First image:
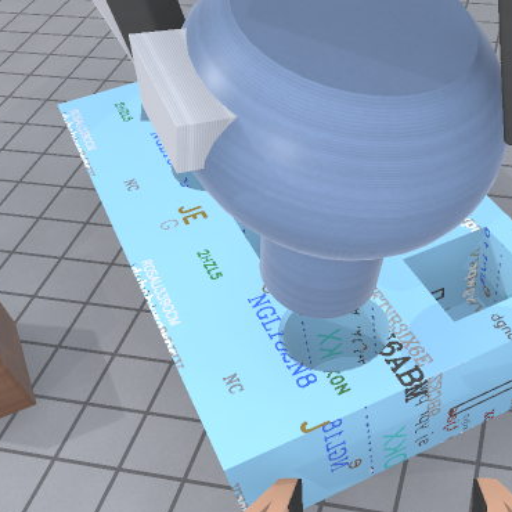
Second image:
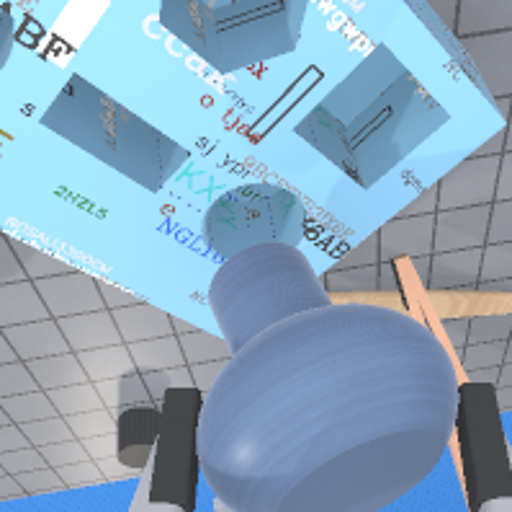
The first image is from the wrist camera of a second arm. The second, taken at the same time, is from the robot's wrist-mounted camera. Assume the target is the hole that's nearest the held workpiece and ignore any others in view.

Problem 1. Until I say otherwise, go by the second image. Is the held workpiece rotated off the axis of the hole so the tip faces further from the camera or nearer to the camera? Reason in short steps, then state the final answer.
If it were straight, the held workpiece would be seen about 46° from end-on
It's seen about 50° from end-on
Its tail end leans 50 - 46 = 4° further from the camera, so its tip points nearer to the camera
=> nearer

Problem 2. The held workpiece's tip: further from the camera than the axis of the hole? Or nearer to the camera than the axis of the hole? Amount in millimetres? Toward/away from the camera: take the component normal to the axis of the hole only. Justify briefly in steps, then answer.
The second image: tip at (258, 282), hole at (257, 229)
The first image: tip at (318, 273), hole at (335, 327)
Let g be the gap along the axis, d the offset away from the second image's camera, and s the offset to the right in the second image
s ≈ -1.8 mm
In the second image it looks 11.6 mm out along the axis: 0.66 g + 0.75 d + 0.01 s = 11.6
In the first image it looks 11.6 mm out along the axis: 0.69 g - 0.68 d - 0.26 s = 11.6
Solving: g = 16.8 mm, d = 0.7 mm
=> further, 0.7 mm

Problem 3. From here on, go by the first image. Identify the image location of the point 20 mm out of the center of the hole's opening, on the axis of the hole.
(326, 261)

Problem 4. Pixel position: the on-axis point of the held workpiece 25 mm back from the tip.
(332, 181)

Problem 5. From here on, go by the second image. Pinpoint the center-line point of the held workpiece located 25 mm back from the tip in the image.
(300, 365)

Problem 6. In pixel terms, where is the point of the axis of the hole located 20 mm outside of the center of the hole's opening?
(267, 289)

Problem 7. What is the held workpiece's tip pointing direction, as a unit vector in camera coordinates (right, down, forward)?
[-0.40, -0.78, 0.49]

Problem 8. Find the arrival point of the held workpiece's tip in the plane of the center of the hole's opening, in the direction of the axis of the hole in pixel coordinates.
(250, 232)

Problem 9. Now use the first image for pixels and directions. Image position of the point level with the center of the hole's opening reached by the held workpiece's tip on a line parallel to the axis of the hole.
(327, 328)
